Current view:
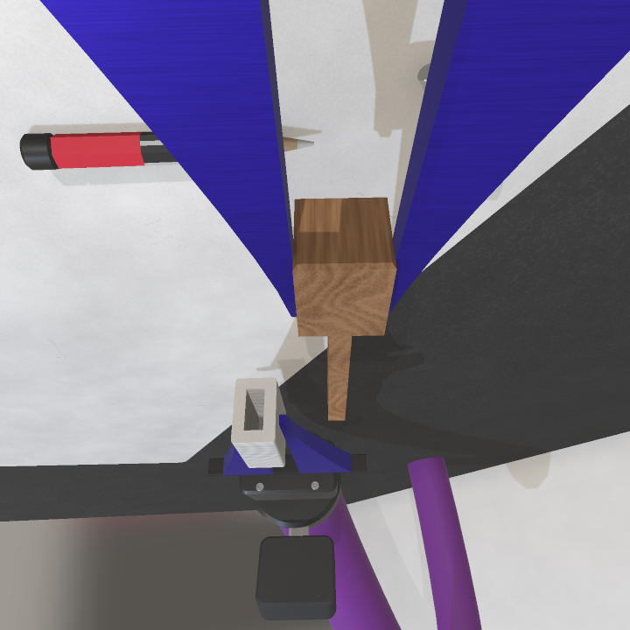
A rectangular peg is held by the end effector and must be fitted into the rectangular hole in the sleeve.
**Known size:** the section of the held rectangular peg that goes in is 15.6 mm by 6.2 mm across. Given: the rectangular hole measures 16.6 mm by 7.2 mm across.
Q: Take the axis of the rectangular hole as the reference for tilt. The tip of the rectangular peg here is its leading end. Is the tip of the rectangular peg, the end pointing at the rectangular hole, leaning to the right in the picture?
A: No

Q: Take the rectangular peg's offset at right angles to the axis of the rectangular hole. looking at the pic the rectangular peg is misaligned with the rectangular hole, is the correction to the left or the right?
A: to the left

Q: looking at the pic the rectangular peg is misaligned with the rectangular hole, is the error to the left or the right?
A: to the right

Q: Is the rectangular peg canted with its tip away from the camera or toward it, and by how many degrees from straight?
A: Tip toward the camera, 2°

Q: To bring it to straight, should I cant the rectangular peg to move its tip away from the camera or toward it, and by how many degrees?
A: Tip away from the camera, 2°

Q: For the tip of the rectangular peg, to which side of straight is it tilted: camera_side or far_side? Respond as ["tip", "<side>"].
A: ["tip", "camera_side"]
